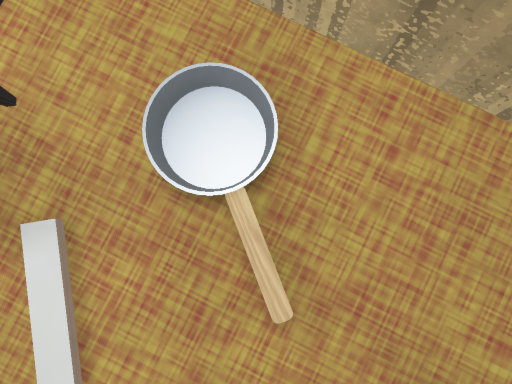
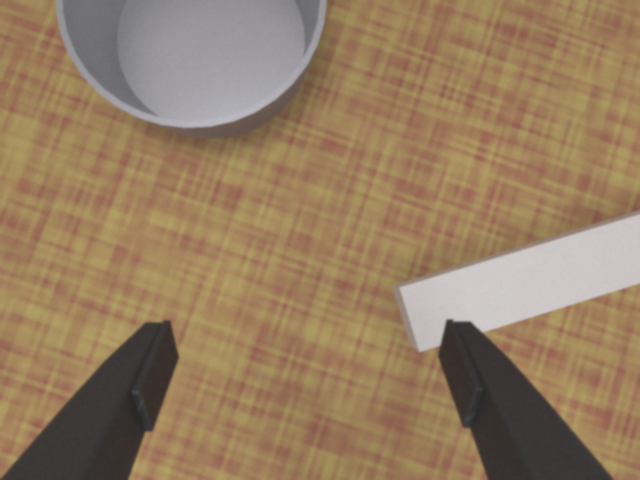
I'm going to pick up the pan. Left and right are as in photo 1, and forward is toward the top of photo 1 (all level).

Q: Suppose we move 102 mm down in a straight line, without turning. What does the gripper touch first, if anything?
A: Nothing
